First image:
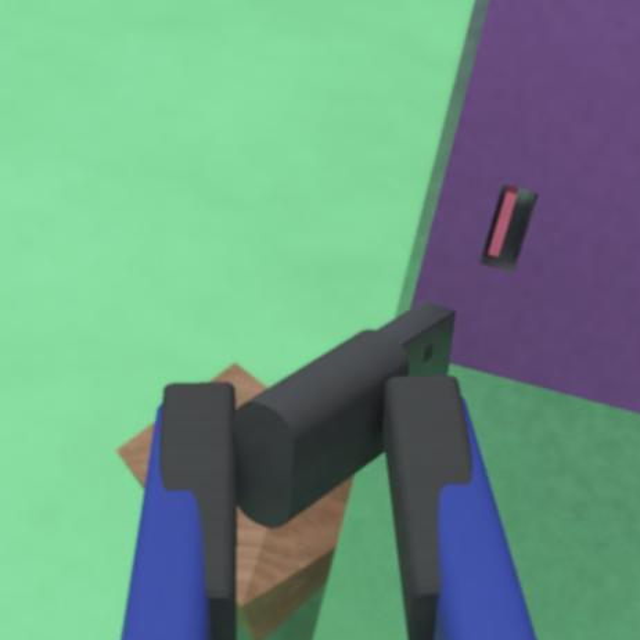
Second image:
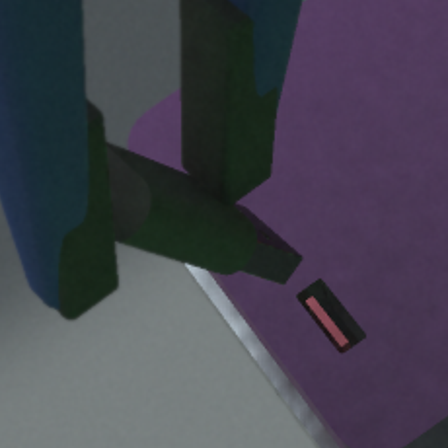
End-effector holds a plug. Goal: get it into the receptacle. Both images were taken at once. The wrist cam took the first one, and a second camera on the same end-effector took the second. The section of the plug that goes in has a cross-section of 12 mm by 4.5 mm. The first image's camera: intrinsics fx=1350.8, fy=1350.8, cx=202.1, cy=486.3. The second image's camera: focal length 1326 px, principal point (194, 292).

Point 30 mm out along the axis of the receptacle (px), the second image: (297, 230)
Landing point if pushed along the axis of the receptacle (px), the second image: (306, 336)
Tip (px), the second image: (264, 245)
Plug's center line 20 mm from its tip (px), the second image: (176, 214)
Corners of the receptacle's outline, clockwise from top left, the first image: (502, 183), (539, 192), (513, 272), (478, 263)
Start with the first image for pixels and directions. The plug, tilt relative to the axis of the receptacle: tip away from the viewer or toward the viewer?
Away
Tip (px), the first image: (434, 350)
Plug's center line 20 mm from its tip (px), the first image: (338, 415)
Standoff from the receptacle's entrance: 32.8 mm
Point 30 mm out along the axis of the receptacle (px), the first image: (479, 345)
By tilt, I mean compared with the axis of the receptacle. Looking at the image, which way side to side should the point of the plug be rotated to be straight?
Left
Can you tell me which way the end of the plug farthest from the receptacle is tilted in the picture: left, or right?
Left
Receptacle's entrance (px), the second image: (330, 315)
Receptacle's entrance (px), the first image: (508, 229)
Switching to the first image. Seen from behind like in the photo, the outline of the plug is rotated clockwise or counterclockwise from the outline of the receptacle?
counterclockwise
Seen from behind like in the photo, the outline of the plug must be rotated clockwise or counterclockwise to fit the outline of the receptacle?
clockwise
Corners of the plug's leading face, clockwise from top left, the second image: (245, 206), (305, 258), (284, 286), (226, 233)
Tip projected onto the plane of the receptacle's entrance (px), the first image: (471, 223)
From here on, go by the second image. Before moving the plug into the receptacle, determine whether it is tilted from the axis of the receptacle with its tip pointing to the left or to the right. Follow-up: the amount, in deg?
Right, 23.4 degrees
